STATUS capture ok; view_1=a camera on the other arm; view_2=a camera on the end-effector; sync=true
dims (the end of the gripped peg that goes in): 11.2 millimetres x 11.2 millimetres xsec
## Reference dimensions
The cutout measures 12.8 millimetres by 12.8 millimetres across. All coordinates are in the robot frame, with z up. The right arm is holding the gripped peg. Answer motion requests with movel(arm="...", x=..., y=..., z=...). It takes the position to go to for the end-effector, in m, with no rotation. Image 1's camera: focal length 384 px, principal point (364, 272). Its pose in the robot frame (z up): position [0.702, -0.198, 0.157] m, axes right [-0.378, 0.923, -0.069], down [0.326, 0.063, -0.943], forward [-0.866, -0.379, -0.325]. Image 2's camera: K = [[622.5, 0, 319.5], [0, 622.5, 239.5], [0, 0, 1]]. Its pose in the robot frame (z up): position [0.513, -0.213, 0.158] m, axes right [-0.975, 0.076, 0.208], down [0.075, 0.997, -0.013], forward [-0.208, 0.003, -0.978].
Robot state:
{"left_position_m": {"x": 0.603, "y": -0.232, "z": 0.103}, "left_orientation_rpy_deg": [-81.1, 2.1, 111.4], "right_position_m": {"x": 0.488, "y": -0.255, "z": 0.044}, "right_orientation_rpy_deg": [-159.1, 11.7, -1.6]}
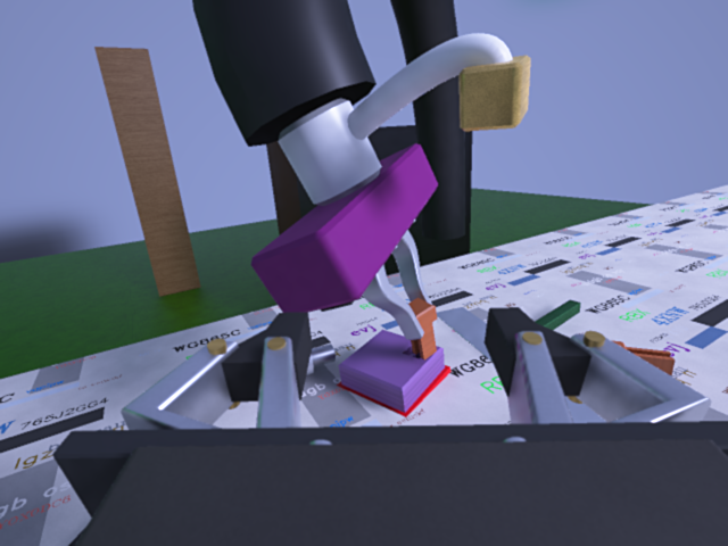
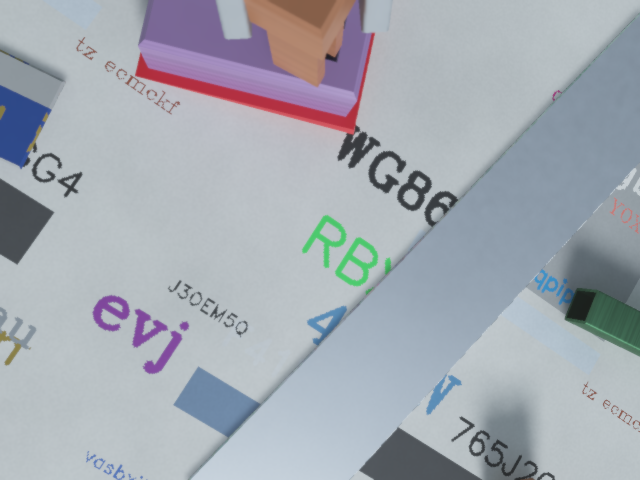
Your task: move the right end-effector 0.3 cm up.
movel(arm="right", x=0.488, y=-0.255, z=0.047)

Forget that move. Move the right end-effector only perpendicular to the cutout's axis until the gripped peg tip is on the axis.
movel(arm="right", x=0.486, y=-0.262, z=0.044)
